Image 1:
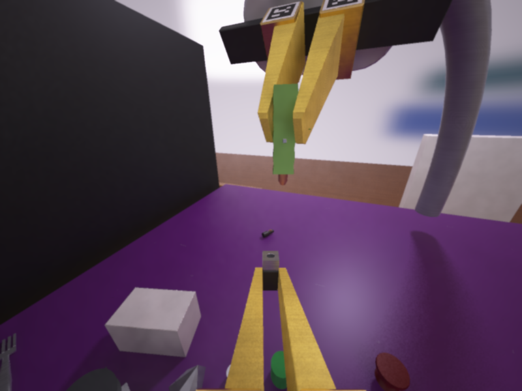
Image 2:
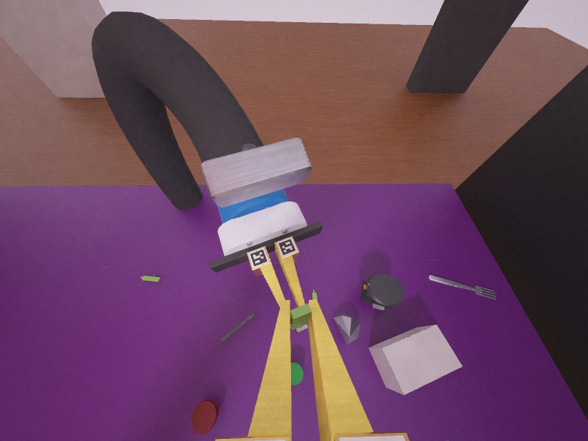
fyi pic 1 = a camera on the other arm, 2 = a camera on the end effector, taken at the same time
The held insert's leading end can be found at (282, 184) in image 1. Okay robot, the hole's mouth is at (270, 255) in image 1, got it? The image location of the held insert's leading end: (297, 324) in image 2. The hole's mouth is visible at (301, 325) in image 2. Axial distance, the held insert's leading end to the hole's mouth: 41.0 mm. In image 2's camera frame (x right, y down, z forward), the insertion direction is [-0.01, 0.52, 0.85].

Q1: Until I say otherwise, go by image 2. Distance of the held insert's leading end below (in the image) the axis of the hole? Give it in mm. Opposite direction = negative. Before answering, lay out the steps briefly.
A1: Tip at (297, 324), hole at (301, 325)
Gap along the axis ≈ 41.0 mm
Pushed straight in, it lands at (296, 329)
Its miss has a component of 4.3 px toward the bottom of the picture
Scale that way ≈ 1.46 px/mm
Offset = 4.3 / 1.46 = 2.9 mm
So: 2.9

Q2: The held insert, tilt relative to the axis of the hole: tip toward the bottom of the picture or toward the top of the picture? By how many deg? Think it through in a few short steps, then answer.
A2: Tip at (297, 324)
30 mm back along its center line: (299, 315)
If it were straight, that would be at (299, 319)
The difference has a component of 4.4 px toward the top of the picture
At about 2.34 px/mm, that's 4.4 / 2.34 = 1.9 mm
Its back end leans asin(1.9 / 30) = 4° that way, so its tip points toward the bottom of the picture
So: Down, 4 degrees

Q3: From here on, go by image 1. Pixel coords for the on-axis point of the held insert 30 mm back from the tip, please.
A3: (284, 113)

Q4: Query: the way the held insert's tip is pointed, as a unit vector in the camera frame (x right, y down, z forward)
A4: [0.03, 0.89, 0.46]

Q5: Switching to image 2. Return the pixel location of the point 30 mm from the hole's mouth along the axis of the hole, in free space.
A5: (302, 321)

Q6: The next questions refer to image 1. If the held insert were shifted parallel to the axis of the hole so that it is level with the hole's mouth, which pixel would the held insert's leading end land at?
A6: (278, 254)

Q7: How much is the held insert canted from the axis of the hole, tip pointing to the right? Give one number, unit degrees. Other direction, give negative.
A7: 1
